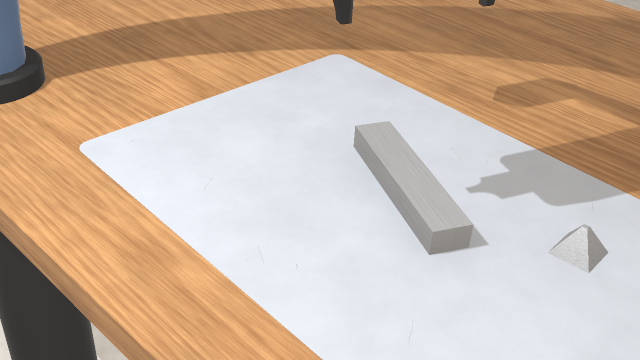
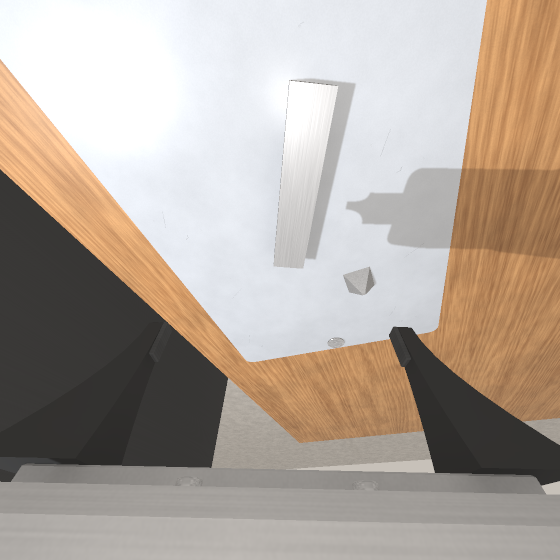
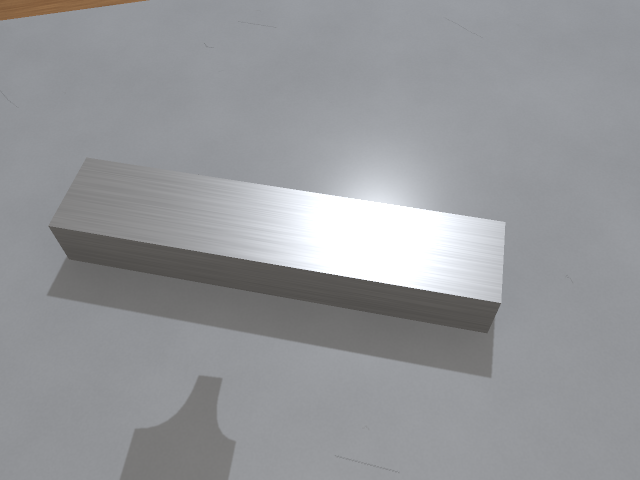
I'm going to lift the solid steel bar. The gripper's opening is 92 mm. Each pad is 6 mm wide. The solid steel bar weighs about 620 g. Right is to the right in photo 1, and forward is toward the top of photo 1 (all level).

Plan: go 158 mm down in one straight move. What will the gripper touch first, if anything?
The table
